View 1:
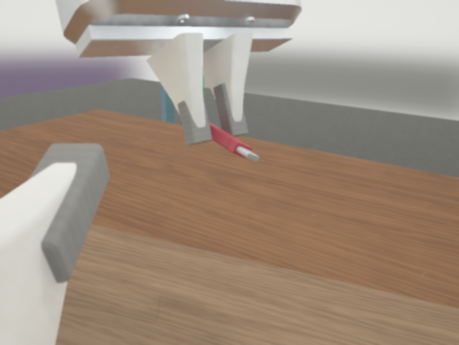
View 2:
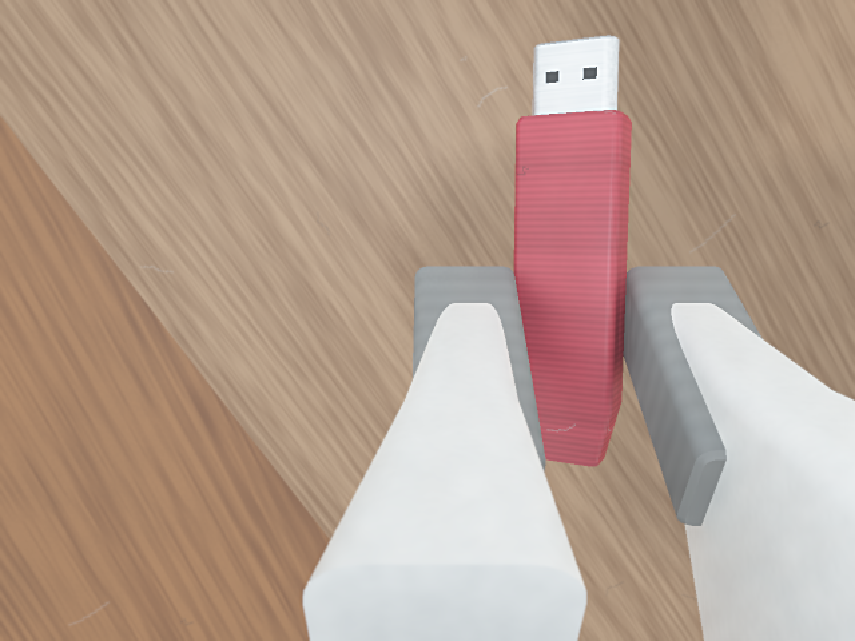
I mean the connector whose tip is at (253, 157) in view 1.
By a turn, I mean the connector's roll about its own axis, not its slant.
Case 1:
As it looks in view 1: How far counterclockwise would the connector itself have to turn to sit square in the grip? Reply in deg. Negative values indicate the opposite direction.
27.5
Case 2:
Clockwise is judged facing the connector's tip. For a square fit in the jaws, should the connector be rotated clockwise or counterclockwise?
Counterclockwise
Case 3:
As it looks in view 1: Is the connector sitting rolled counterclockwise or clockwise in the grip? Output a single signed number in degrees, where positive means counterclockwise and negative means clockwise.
-27.5
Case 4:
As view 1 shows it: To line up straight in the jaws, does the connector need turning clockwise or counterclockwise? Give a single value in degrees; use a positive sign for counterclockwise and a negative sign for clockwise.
27.5
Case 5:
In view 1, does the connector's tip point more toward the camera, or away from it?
Toward
